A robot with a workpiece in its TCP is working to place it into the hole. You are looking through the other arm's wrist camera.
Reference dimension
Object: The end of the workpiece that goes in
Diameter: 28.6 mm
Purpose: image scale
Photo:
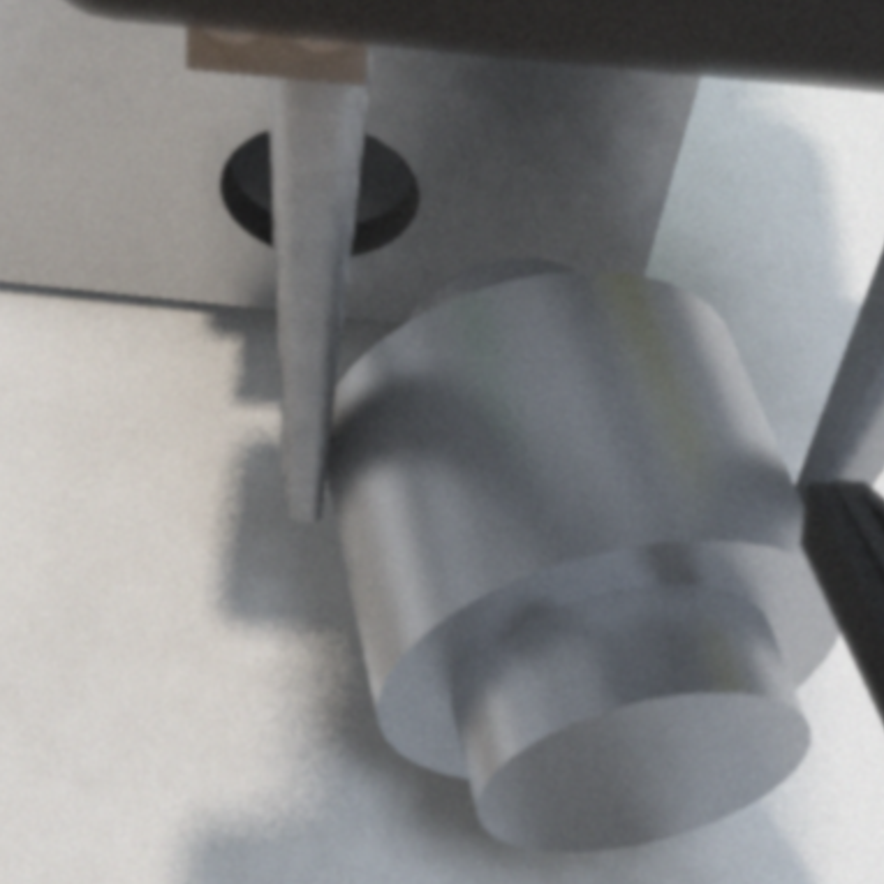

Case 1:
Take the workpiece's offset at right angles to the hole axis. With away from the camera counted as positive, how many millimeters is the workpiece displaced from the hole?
-3 mm
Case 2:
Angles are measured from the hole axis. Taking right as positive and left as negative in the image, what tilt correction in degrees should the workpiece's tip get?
15°
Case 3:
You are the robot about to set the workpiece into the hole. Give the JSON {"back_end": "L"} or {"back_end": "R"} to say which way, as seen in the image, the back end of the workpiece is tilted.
{"back_end": "R"}
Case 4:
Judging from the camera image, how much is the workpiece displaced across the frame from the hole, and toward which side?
28 mm toward the right
